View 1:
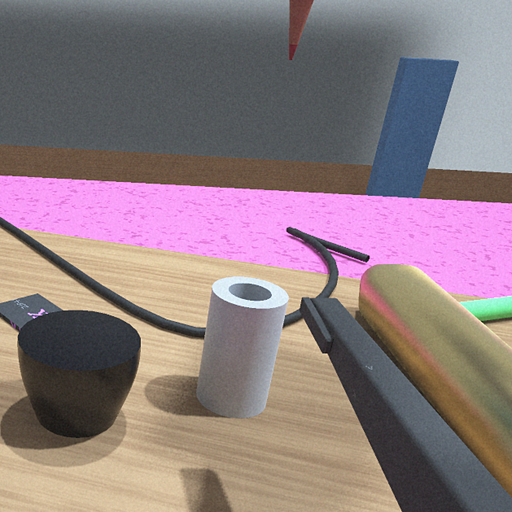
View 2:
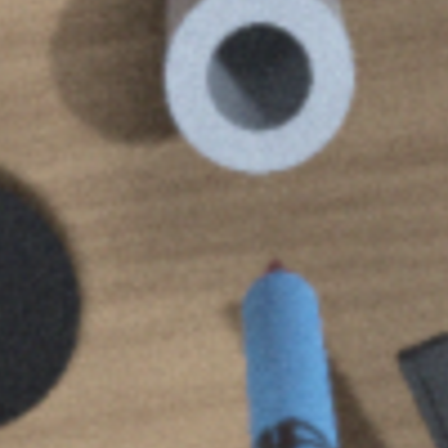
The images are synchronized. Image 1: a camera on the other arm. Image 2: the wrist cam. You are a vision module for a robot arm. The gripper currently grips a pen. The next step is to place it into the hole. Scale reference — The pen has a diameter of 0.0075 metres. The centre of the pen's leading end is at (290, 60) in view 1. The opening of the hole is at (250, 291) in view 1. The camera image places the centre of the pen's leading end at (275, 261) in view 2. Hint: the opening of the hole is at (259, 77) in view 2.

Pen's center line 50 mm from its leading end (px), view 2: (292, 436)
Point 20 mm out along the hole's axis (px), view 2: (263, 117)
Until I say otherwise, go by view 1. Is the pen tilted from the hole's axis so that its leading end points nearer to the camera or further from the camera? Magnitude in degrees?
0°
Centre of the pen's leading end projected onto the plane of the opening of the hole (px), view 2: (259, 96)
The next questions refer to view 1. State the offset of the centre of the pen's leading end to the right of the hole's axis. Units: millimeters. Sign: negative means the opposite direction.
0
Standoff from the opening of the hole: 69 mm
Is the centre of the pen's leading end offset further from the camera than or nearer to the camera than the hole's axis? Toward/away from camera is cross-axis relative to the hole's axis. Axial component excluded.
Nearer
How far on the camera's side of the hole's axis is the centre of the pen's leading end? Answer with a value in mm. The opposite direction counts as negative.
2
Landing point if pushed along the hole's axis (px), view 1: (248, 294)
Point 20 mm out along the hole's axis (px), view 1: (260, 232)
